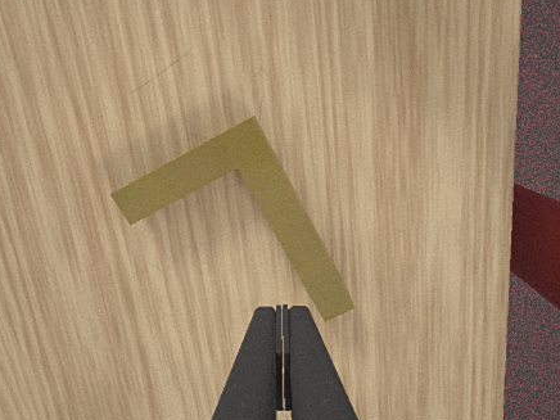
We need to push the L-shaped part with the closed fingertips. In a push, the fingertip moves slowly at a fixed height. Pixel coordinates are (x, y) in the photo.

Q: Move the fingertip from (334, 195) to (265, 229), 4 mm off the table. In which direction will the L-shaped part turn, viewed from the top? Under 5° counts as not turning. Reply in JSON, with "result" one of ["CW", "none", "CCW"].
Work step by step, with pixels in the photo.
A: In the photo, it goes mostly left.
The center of mass is at (251, 206).
The push's line passes below the center of mass.
Pushing left, below the center of mass, turns it clockwise.
Answer: {"result": "CW"}
